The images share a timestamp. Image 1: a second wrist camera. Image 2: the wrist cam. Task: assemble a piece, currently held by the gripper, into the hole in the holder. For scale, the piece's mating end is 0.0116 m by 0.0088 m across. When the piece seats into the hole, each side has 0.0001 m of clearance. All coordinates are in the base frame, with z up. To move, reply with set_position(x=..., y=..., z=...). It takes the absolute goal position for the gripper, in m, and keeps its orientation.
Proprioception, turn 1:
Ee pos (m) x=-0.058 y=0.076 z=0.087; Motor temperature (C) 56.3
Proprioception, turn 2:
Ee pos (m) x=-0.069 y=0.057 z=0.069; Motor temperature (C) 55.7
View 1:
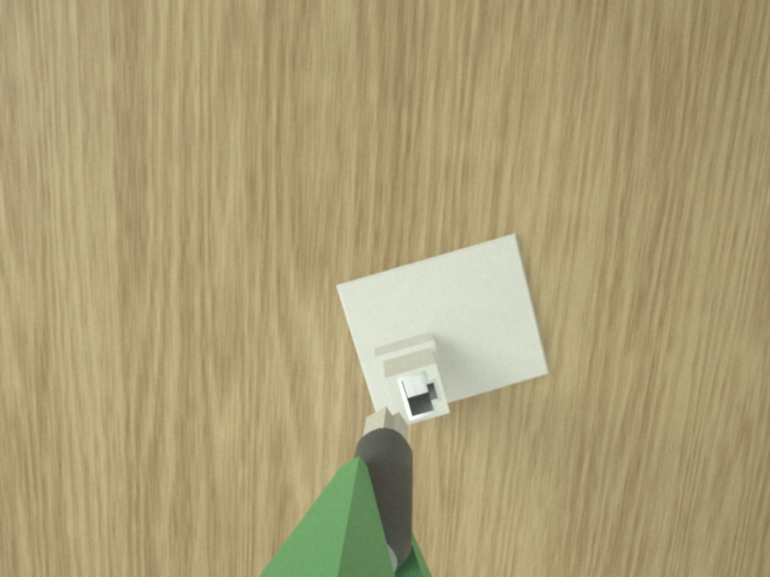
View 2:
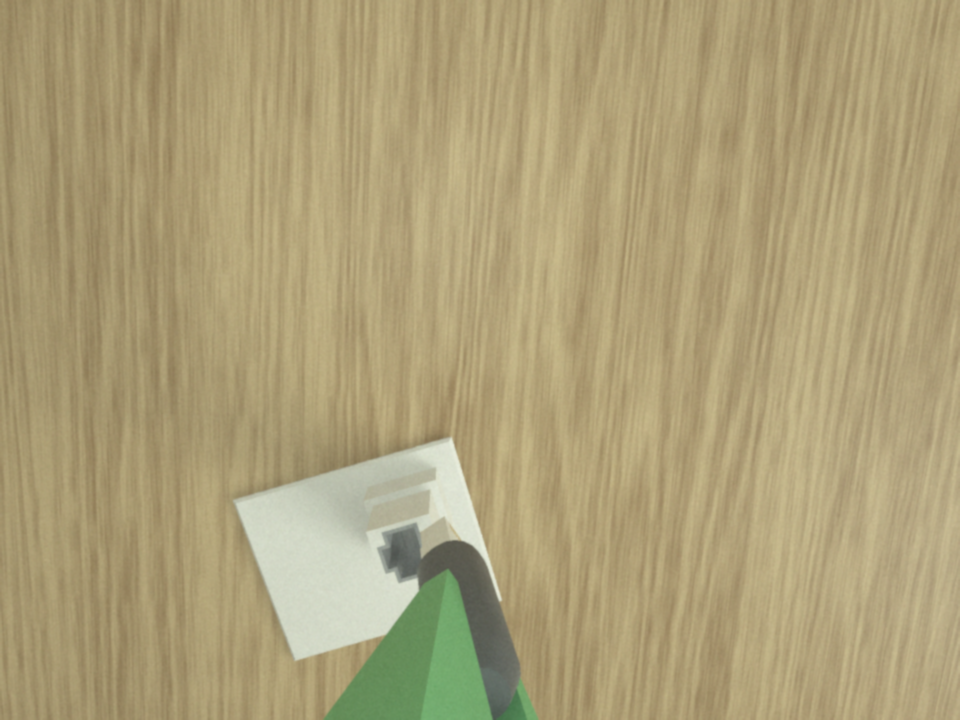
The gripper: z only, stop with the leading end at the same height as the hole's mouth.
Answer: set_position(x=-0.069, y=0.057, z=0.061)
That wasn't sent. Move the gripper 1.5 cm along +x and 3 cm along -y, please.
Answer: set_position(x=-0.054, y=0.027, z=0.069)
